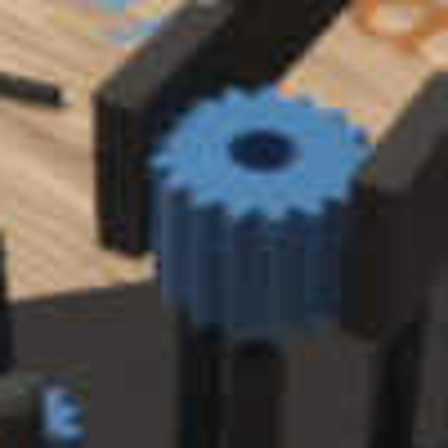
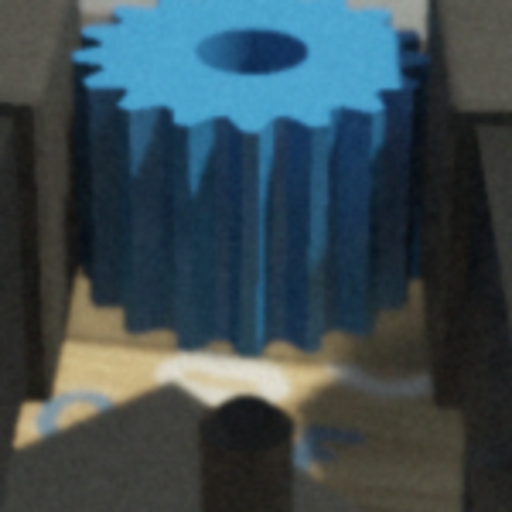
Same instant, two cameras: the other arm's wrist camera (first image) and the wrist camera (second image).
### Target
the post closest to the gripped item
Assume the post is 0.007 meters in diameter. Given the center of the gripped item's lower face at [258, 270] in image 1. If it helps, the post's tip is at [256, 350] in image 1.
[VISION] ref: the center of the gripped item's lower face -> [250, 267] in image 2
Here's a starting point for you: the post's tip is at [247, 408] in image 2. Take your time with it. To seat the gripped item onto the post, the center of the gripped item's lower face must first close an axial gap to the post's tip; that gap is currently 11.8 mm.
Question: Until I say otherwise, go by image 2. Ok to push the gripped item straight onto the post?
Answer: Yes. It's lined up and straight, so push it straight on.
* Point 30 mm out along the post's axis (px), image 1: [264, 137]
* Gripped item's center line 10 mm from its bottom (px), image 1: [261, 198]
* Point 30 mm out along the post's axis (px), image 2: [249, 25]
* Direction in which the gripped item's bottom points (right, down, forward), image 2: [-0.02, 0.90, 0.43]
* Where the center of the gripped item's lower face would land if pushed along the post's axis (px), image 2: [249, 409]
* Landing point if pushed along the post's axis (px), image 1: [255, 349]
